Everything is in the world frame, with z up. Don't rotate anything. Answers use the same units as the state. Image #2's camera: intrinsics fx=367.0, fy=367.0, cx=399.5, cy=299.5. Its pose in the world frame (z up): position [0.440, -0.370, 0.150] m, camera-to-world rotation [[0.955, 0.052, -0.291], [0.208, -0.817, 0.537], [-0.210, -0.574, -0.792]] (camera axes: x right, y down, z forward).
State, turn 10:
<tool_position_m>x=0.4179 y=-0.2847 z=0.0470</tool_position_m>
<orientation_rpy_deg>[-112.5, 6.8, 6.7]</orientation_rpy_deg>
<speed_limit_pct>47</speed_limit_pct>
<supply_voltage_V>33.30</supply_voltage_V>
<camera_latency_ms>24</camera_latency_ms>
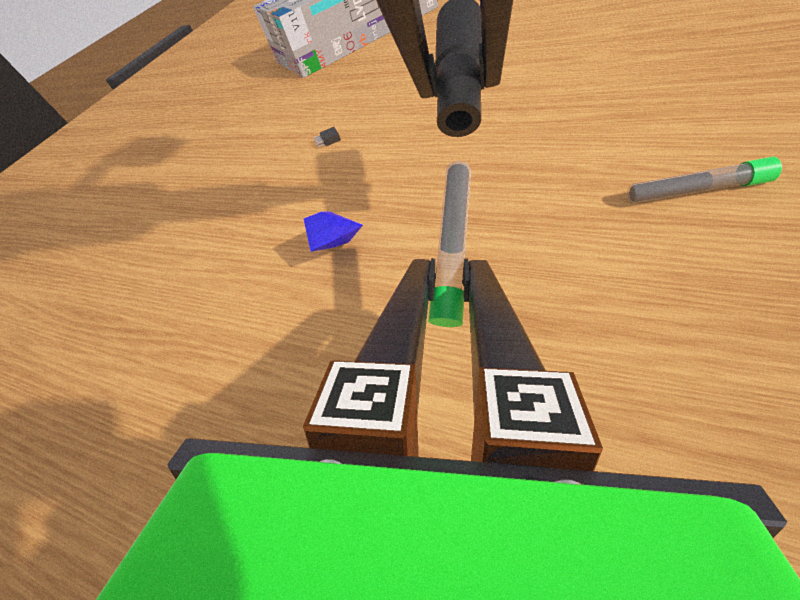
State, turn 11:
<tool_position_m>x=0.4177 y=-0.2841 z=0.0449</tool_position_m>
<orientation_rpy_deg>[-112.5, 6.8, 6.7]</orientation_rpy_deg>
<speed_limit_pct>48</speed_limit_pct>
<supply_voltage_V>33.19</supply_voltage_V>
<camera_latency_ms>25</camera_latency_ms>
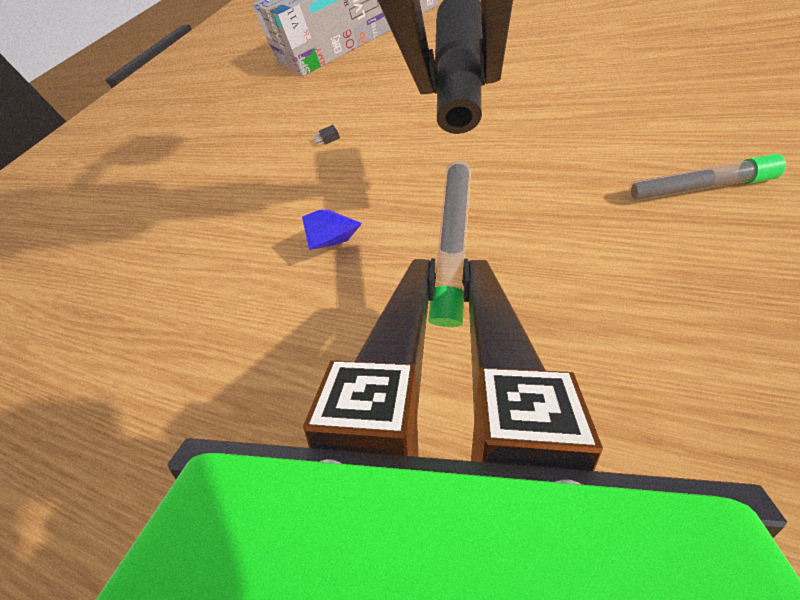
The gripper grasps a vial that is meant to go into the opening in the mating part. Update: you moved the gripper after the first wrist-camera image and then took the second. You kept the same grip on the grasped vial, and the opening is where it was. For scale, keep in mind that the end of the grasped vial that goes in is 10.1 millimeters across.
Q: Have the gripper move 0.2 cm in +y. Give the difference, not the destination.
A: x=0.0000 y=0.0020 z=0.0000
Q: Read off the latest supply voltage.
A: 33.19 V
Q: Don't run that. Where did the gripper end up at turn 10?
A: x=0.4179 y=-0.2847 z=0.0470
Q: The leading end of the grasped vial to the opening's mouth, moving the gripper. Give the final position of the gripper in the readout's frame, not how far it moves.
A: x=0.4146 y=-0.2544 z=0.0497
